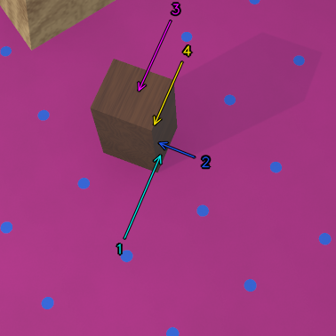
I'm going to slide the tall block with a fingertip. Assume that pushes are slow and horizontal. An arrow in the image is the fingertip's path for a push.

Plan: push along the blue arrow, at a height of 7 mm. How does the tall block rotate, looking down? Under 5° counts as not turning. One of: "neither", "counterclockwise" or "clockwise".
neither

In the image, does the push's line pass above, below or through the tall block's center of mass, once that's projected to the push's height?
Through it

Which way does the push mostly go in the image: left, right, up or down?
left
